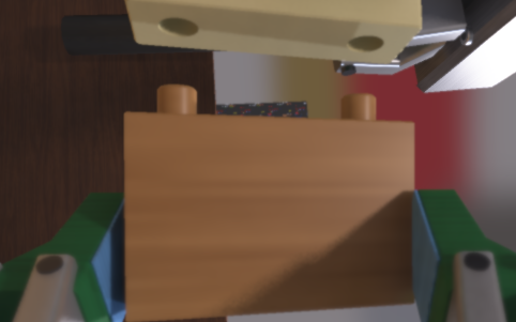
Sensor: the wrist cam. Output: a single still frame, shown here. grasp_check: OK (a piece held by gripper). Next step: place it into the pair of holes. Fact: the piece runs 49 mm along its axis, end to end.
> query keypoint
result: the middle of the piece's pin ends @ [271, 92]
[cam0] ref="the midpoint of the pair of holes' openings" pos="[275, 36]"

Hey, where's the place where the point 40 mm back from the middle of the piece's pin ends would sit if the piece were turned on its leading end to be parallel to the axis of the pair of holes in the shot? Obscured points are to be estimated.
[271, 268]
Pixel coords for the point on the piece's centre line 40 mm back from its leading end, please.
[272, 267]
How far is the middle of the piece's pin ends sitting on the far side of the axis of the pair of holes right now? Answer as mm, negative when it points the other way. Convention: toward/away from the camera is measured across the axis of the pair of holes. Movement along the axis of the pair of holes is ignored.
4.6
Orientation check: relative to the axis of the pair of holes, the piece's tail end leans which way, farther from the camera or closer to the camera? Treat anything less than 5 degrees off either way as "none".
farther
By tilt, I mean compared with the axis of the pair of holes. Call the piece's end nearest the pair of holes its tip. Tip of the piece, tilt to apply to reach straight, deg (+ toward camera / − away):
-9°
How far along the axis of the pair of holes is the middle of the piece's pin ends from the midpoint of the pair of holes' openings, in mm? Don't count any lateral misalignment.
11.3 mm
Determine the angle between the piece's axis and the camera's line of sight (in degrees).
78 degrees
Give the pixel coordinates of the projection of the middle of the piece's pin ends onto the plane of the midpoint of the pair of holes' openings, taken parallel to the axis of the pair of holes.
[271, 45]
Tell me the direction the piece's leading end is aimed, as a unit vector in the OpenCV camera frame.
[-0.01, -1.00, -0.01]
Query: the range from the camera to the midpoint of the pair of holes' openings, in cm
11.9 cm
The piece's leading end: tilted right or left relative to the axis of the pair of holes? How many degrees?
0 degrees
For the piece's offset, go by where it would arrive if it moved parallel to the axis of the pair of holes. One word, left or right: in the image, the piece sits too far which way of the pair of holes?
left
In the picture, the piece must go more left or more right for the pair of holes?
More right
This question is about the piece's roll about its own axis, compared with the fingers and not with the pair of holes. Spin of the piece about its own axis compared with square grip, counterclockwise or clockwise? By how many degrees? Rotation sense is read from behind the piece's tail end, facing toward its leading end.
clockwise, 15 degrees
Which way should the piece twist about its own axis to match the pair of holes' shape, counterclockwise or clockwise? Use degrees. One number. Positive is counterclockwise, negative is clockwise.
3
